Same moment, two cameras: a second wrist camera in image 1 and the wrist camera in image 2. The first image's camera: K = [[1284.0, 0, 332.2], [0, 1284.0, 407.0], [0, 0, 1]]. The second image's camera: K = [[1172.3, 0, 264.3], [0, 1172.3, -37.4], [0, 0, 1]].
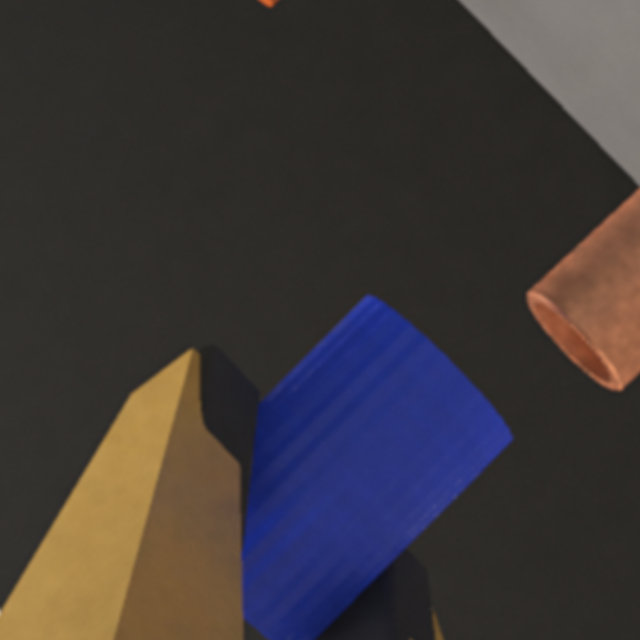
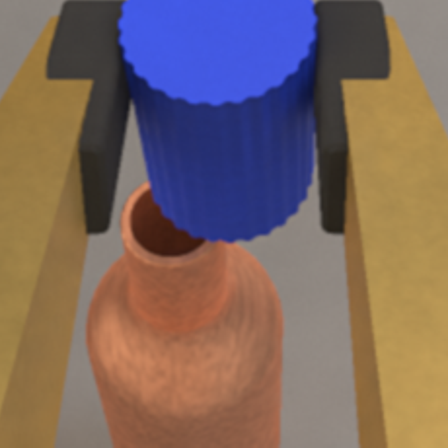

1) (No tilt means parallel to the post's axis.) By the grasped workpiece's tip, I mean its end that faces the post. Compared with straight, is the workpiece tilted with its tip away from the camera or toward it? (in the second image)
It's tilted with its tip away from the camera.
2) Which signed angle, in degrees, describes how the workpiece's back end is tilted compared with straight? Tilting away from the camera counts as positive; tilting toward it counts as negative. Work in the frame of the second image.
-2°
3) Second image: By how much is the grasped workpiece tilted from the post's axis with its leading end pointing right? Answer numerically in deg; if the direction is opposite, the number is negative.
2
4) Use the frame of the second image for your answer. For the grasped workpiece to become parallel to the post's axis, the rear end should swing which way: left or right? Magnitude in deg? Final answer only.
2° right
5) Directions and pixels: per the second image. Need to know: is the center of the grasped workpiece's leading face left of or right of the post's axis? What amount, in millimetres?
7 mm right
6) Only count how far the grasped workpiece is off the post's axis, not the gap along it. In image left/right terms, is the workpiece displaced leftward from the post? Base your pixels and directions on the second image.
No
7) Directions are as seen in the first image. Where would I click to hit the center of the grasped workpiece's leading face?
[438, 368]
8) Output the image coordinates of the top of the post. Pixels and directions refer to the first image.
[572, 342]
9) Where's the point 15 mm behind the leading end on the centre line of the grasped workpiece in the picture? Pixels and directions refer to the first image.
[325, 481]
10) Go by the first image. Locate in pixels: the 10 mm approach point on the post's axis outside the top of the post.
[496, 413]
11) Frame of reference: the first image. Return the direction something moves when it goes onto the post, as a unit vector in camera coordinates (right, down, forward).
[0.73, -0.68, 0.02]
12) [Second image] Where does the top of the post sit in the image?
[172, 218]
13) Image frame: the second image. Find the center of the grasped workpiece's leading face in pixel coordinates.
[231, 167]
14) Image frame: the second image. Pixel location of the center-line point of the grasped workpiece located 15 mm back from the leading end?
[224, 95]
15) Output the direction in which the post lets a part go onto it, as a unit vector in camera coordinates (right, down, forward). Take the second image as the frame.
[0.00, 0.66, 0.75]
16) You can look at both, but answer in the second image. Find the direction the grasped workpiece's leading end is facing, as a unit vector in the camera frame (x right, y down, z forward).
[0.02, 0.64, 0.77]
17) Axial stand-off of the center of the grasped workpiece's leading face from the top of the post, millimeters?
11 mm
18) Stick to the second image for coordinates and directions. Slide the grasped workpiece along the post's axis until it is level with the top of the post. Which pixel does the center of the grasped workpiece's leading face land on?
[233, 216]
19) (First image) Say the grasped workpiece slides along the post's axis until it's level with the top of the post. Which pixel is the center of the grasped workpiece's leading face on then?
[526, 286]
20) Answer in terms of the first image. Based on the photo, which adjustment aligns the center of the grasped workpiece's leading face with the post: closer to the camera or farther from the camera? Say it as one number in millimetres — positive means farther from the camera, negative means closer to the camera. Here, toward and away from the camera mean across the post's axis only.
3
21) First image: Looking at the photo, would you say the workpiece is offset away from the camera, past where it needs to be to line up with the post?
No
